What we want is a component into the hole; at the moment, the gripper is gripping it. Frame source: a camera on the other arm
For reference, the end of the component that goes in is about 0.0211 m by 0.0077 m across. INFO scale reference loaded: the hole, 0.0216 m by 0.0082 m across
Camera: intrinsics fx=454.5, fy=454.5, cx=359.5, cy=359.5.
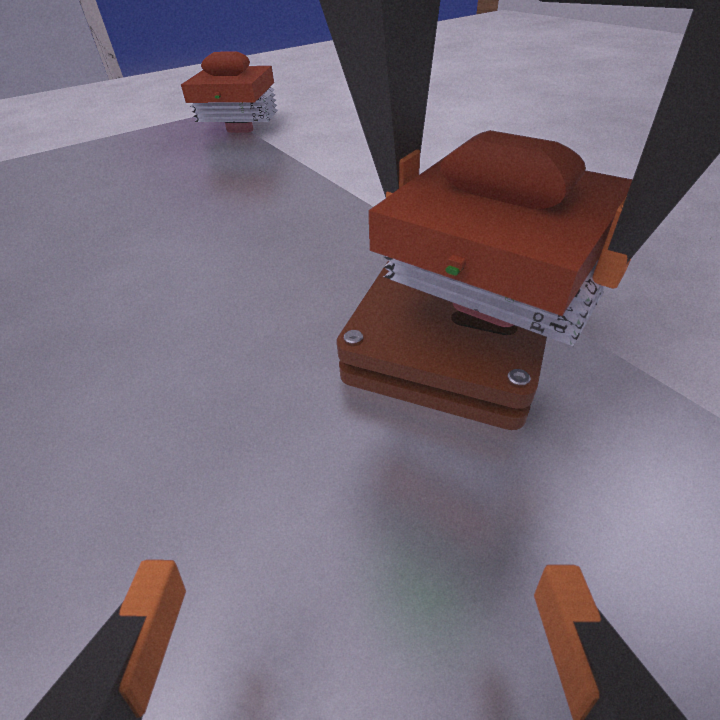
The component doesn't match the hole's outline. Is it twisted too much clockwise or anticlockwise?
clockwise
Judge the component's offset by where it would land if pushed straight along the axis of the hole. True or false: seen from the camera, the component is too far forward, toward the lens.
True
